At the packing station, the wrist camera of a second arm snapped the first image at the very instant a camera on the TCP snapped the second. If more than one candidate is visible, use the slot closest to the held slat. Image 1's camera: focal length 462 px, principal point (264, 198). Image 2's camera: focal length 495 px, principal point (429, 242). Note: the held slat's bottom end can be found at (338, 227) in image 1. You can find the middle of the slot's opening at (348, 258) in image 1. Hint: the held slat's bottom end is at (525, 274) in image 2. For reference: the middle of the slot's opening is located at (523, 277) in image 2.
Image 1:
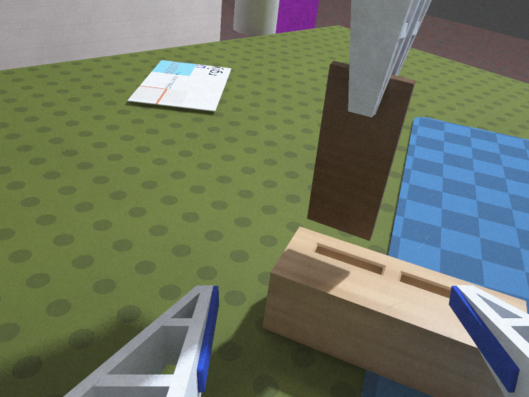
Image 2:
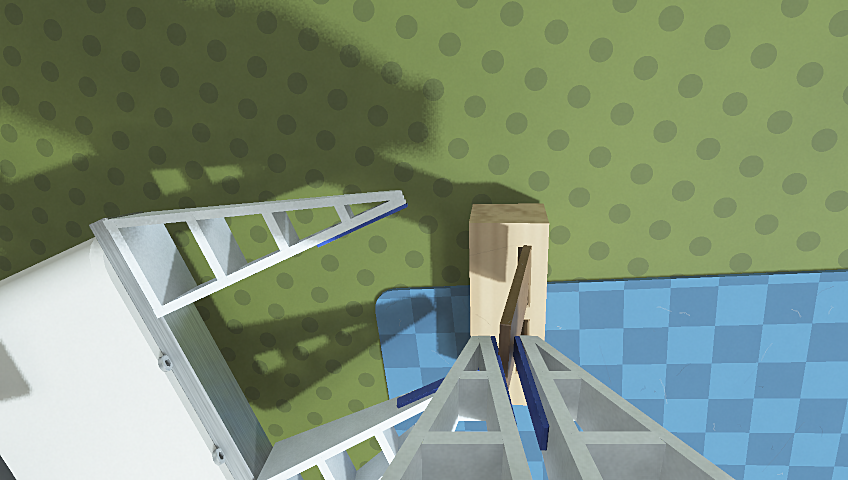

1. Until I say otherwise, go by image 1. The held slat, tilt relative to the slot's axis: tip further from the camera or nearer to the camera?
further
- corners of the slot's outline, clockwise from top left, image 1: (318, 244), (383, 266), (381, 273), (314, 250)
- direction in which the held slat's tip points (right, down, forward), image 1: [-0.05, 0.76, 0.65]
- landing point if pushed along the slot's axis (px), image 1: (332, 252)
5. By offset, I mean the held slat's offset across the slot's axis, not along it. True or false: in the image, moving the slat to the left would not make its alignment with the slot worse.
False
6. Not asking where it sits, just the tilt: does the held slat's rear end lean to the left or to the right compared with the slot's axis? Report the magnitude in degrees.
left, 1 degree
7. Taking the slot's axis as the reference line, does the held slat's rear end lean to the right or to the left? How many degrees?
left, 1 degree
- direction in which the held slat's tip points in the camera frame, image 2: [0.27, -0.34, 0.90]
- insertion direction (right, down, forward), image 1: [-0.10, 0.83, 0.54]
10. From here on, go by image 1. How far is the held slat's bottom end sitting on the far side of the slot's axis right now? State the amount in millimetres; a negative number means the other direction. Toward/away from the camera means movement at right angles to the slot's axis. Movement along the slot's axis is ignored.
0.8
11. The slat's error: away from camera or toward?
Away from the camera.
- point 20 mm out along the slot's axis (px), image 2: (525, 304)
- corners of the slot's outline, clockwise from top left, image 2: (517, 247), (529, 247), (528, 305), (516, 305)
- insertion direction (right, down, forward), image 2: [0.14, -0.34, 0.93]
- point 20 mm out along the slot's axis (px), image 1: (363, 204)
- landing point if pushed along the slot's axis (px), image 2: (524, 262)
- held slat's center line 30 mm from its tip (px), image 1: (356, 143)
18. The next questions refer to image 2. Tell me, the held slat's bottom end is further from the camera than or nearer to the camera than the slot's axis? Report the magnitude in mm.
nearer, 5.1 mm
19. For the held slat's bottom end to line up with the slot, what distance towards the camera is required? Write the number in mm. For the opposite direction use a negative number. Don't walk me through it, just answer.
-5.1
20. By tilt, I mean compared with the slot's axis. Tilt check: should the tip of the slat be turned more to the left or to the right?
left
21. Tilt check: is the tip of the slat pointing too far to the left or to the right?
right
